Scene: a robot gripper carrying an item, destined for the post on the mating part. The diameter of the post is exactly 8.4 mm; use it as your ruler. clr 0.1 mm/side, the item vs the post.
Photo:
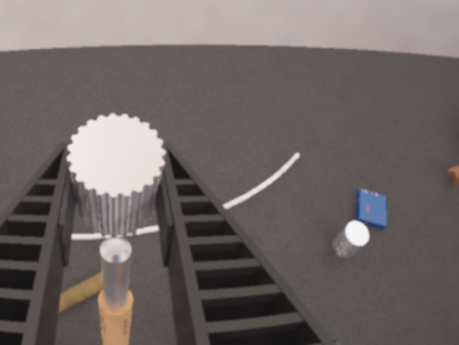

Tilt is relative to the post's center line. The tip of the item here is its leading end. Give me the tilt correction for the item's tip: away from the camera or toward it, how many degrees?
Toward the camera, 11°
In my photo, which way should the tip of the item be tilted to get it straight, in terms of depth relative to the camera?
Toward the camera
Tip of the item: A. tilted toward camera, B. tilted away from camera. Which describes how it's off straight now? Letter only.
B
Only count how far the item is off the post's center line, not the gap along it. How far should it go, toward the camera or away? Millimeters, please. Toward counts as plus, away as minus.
+2.7 mm
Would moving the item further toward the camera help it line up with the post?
Yes
